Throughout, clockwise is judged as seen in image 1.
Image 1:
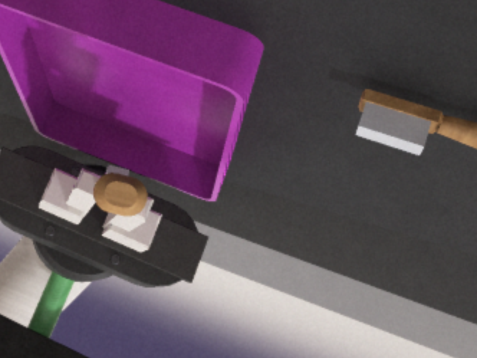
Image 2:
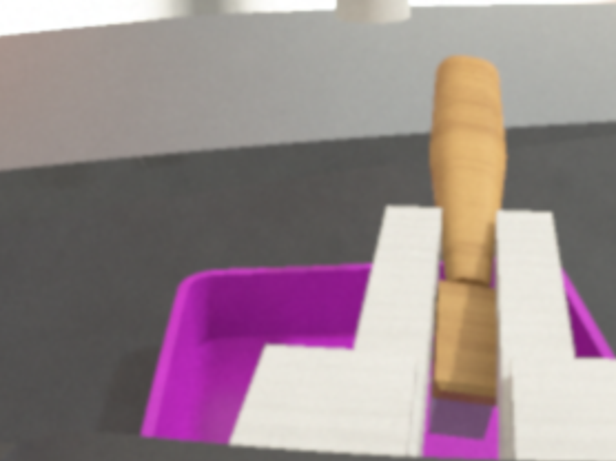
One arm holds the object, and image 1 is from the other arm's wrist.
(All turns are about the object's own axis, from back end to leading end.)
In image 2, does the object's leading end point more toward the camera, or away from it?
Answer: away
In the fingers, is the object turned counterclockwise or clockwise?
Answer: counterclockwise
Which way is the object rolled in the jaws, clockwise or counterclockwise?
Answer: counterclockwise
